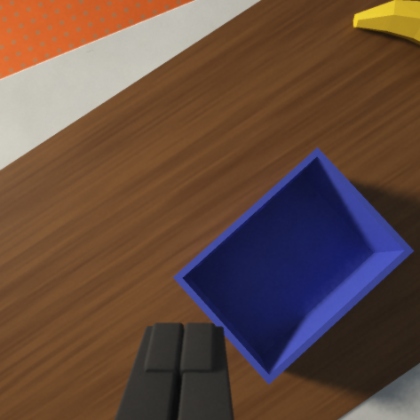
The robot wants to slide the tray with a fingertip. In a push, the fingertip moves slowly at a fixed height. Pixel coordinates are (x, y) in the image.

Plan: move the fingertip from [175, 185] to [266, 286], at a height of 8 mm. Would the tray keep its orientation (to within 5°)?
No
